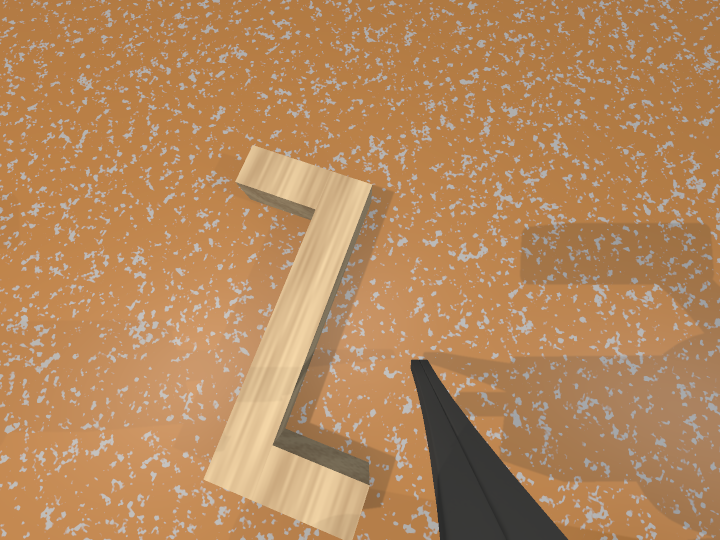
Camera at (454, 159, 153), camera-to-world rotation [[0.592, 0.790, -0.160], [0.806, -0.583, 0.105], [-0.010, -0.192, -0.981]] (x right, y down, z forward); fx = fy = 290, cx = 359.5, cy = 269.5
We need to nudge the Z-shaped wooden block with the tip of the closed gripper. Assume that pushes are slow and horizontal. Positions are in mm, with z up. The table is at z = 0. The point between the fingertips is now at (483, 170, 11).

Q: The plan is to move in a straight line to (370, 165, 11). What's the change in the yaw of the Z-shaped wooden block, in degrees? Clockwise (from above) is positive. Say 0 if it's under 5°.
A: -25

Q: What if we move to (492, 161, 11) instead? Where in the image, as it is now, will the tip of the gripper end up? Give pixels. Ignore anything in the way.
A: (416, 391)
